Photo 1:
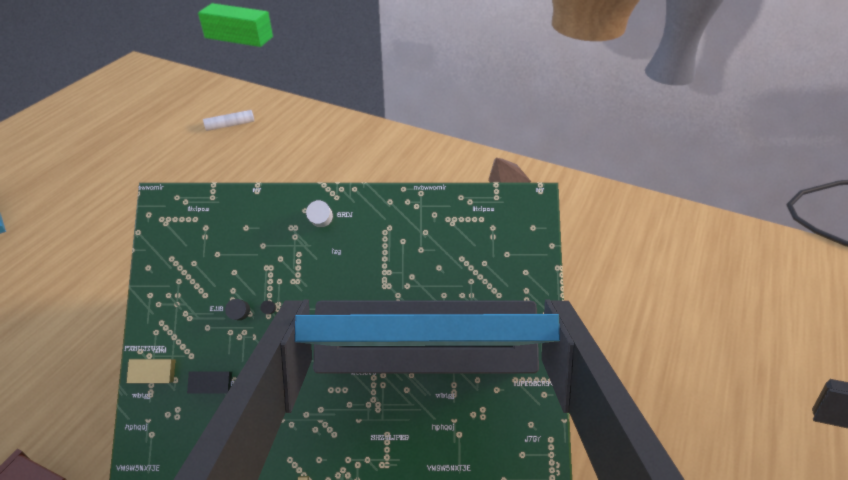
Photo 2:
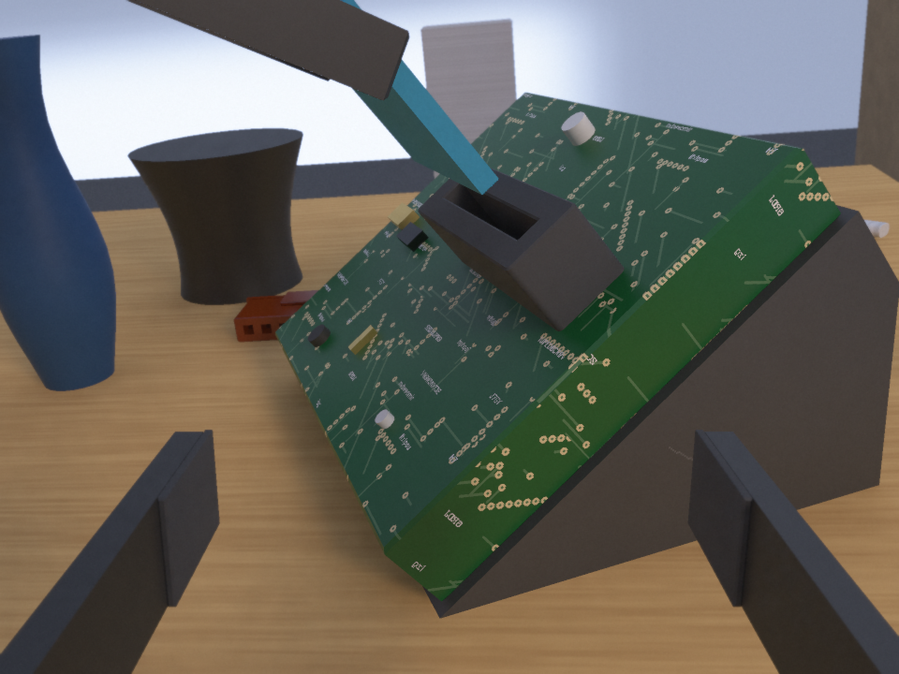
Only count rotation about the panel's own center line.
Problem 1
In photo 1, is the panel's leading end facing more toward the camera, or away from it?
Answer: Away
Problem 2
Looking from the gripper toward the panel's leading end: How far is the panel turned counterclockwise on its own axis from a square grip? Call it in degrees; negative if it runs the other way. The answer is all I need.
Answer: 0
